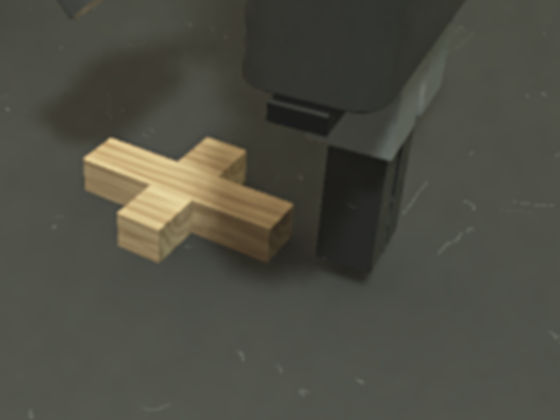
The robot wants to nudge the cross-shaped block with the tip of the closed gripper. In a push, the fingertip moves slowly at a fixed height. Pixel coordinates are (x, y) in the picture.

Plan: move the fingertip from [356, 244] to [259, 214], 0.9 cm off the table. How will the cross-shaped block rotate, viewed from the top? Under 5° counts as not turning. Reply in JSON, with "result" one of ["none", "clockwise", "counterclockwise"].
{"result": "none"}

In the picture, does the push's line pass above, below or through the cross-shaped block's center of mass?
Through it

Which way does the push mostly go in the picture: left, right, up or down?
left
